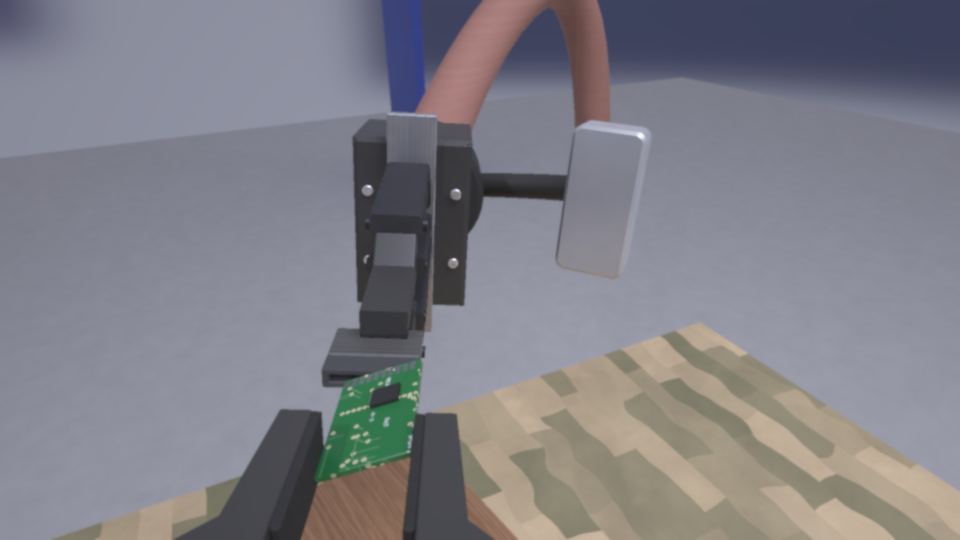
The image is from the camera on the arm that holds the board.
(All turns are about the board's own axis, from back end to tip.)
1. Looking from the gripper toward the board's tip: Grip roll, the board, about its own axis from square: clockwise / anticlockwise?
anticlockwise
